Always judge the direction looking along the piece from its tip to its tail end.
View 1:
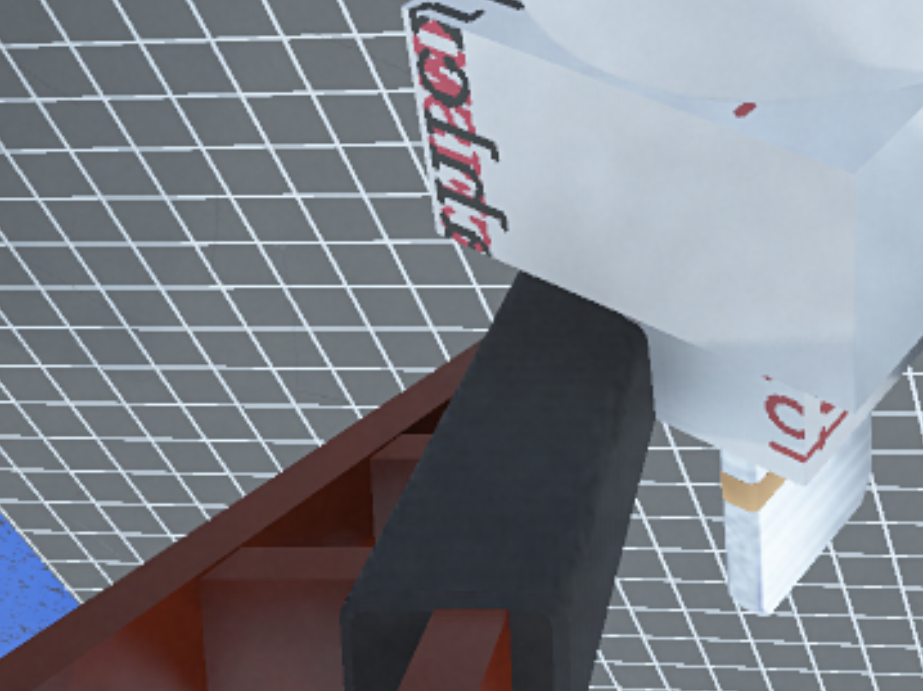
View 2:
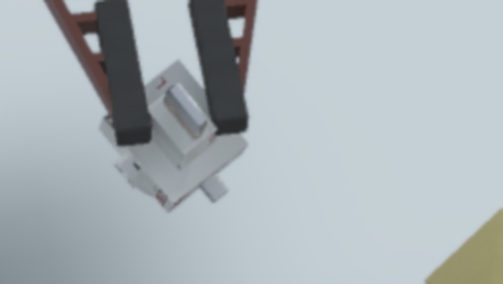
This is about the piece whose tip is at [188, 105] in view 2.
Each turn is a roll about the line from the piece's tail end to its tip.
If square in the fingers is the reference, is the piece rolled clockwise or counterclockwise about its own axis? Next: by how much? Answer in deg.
Counterclockwise, 32 deg
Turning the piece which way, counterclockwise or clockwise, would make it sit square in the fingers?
Clockwise
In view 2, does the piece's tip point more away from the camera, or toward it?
Toward
